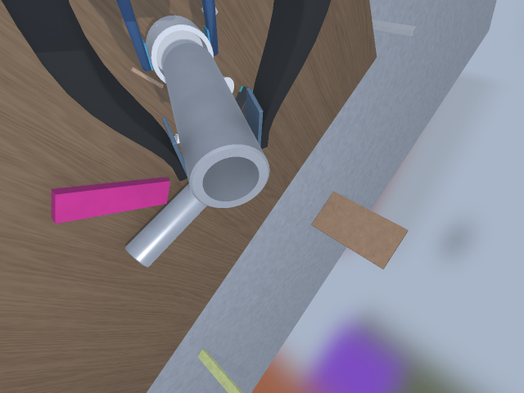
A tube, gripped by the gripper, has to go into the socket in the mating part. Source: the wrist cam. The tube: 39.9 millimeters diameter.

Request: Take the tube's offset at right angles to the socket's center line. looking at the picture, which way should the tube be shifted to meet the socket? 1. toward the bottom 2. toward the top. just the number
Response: 2

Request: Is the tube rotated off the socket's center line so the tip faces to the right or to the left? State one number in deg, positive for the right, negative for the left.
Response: 6

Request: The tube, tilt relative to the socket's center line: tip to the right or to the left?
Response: right
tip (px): (190, 70)
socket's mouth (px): (183, 59)
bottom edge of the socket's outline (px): (188, 84)
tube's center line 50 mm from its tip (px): (201, 100)
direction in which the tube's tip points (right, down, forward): [-0.30, -0.67, 0.67]
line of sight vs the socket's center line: 23°
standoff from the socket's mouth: 18.1 mm
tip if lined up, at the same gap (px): (189, 67)
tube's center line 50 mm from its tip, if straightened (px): (209, 98)
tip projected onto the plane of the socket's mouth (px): (184, 61)
